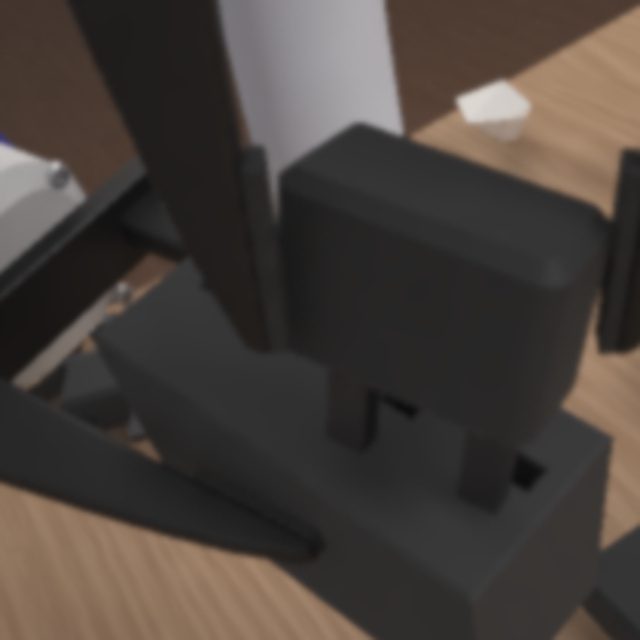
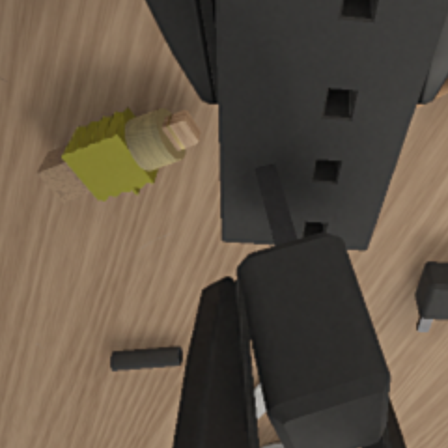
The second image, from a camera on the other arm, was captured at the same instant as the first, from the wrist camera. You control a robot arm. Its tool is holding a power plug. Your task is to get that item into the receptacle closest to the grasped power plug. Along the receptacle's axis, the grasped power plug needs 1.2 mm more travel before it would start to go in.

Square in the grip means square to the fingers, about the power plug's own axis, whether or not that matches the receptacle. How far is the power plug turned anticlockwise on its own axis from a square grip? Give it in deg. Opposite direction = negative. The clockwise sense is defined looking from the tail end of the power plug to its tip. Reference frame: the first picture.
-28
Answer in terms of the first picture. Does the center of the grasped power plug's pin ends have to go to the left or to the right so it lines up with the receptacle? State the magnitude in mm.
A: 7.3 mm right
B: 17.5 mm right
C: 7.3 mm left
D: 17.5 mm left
A
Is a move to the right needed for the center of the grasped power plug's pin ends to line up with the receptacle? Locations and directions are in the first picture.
Yes
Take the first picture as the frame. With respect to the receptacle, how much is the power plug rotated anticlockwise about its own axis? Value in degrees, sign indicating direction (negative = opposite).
11
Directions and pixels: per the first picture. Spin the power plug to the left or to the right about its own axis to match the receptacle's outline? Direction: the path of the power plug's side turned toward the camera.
Left
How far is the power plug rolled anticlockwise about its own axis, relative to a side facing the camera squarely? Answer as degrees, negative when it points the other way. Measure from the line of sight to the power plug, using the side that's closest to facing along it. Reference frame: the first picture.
-25
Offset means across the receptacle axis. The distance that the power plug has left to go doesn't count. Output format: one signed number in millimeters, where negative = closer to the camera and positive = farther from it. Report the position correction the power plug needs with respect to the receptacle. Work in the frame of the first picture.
6.4
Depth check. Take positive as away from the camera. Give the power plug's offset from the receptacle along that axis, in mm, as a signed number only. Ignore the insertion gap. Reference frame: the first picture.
-6.4
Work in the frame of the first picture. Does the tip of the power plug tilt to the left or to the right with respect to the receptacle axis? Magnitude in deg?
Left, 11°
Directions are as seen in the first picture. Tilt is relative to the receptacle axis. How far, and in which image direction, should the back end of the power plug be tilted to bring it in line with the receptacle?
11° to the left
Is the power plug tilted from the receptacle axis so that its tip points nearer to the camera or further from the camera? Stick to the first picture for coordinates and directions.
Nearer
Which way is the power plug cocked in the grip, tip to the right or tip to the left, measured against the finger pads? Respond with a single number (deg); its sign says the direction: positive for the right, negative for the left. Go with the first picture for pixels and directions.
-6
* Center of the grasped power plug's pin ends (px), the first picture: (415, 470)
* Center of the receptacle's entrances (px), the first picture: (459, 432)
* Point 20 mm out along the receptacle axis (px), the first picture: (450, 347)
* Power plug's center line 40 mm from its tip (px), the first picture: (442, 231)
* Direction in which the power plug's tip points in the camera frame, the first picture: [-0.11, 0.72, 0.69]
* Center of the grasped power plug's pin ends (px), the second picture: (273, 203)
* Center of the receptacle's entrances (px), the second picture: (319, 203)
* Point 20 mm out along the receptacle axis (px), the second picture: (319, 291)
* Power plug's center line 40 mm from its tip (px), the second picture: (327, 396)
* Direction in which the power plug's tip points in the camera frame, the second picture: [-0.27, -0.76, 0.59]
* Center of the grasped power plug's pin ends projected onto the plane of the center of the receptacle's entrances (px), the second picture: (274, 199)
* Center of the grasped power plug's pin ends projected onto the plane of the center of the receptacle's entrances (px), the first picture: (415, 474)
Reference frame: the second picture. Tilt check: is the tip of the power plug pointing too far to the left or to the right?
left
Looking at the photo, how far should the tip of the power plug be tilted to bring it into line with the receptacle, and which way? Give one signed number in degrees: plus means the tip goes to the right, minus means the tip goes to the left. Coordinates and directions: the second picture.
16°
